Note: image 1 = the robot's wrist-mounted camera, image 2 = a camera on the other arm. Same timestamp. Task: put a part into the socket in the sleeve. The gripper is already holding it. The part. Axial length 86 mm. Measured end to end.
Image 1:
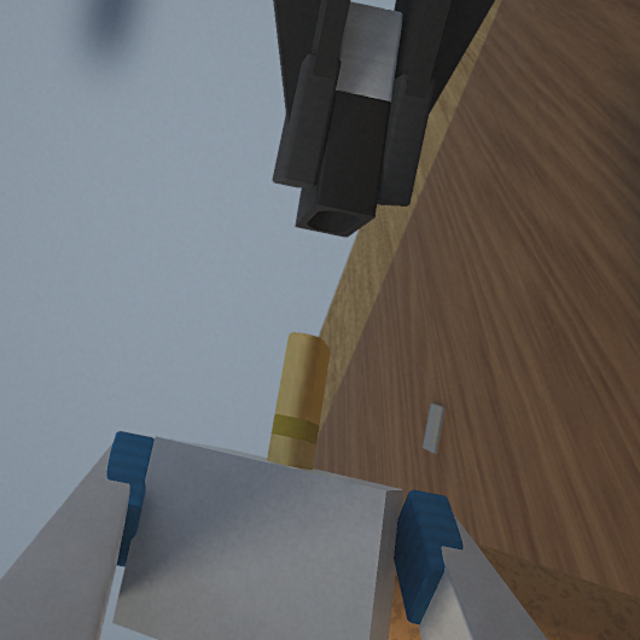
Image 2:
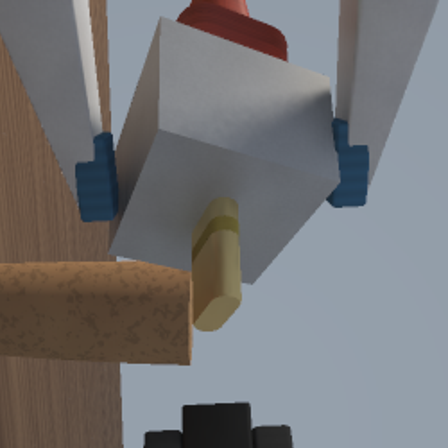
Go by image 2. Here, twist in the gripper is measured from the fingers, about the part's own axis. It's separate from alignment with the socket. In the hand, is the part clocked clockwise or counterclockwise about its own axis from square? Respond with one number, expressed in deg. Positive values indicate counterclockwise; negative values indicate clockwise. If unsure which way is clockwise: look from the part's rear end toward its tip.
+24
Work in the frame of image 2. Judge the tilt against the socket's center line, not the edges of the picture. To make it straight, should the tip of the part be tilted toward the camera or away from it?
The tip should be tilted 5° toward the camera.
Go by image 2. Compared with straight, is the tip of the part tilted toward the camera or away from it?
The tip is tilted 5° away from the camera.
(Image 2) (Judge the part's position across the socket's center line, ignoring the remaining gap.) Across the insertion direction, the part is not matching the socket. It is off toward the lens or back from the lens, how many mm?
Toward the lens, 1.6 mm.
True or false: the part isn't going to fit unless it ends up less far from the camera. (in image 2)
False
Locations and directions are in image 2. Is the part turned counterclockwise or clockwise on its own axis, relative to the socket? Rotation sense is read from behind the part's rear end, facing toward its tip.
counterclockwise
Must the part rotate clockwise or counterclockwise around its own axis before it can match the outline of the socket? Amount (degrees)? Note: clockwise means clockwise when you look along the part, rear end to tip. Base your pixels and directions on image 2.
clockwise, 24 degrees
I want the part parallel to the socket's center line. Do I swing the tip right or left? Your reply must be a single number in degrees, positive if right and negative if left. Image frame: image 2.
+1
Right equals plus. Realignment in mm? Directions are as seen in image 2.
-0.9 mm
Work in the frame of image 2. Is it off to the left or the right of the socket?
right
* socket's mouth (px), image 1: (332, 222)
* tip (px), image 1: (310, 341)
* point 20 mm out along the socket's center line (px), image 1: (316, 320)
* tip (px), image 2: (216, 314)
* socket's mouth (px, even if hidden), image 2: (217, 428)
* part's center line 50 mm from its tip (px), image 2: (212, 121)
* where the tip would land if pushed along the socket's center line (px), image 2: (221, 424)
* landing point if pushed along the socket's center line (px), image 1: (329, 219)
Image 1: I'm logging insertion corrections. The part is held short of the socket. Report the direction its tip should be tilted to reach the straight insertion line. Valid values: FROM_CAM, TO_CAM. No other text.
TO_CAM
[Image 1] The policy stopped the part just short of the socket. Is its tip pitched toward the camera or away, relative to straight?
Its tip is pitched away from the camera.
